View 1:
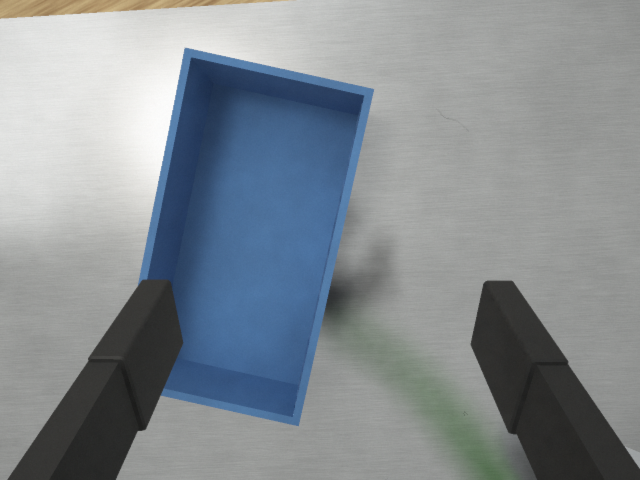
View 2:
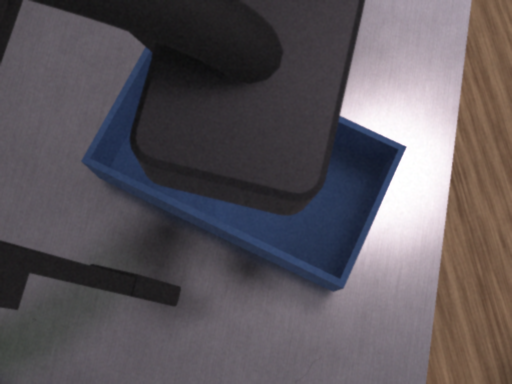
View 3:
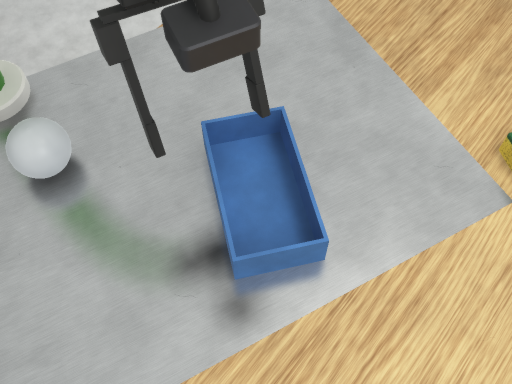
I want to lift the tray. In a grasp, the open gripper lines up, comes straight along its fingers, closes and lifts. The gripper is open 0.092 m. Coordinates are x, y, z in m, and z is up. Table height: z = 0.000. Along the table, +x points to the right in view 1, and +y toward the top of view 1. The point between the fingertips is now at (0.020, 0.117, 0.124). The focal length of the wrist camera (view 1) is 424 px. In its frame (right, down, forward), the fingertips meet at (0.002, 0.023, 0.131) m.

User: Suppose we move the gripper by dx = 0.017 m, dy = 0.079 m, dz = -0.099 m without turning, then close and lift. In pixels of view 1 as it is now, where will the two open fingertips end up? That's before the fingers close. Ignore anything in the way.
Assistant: (272, 124) and (445, 123)

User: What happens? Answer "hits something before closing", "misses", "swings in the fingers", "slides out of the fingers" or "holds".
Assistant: holds
